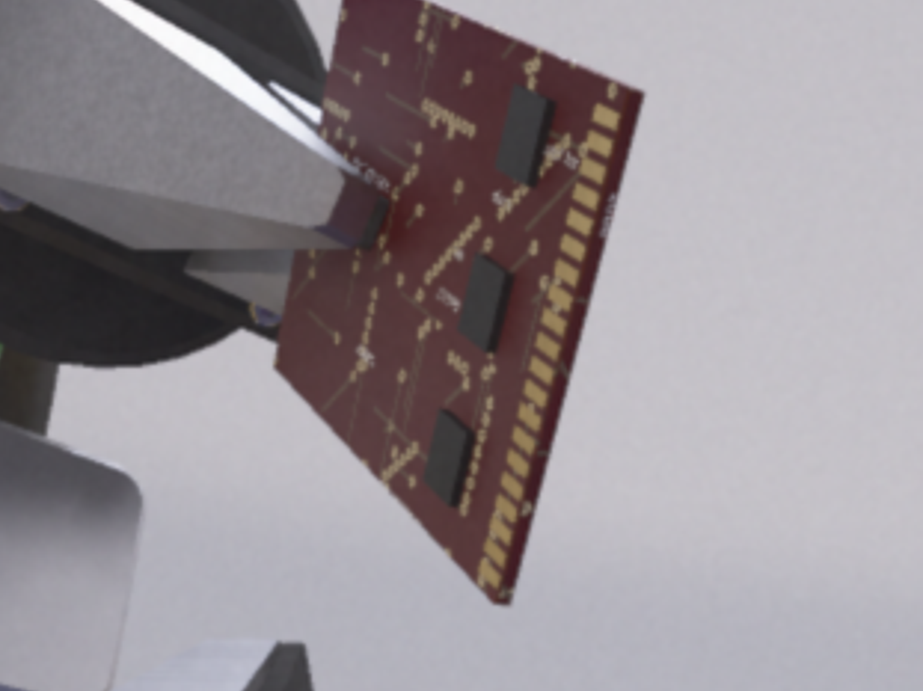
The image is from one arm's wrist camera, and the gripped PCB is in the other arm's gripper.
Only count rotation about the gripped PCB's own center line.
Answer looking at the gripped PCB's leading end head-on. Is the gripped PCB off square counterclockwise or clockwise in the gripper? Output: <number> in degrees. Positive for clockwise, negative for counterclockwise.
-16
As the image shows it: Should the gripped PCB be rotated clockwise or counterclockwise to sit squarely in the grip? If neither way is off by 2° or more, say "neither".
Clockwise
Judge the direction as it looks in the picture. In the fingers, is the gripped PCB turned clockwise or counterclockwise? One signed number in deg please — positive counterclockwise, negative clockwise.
16
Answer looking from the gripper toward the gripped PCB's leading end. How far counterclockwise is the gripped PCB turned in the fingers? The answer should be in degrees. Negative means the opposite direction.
-16
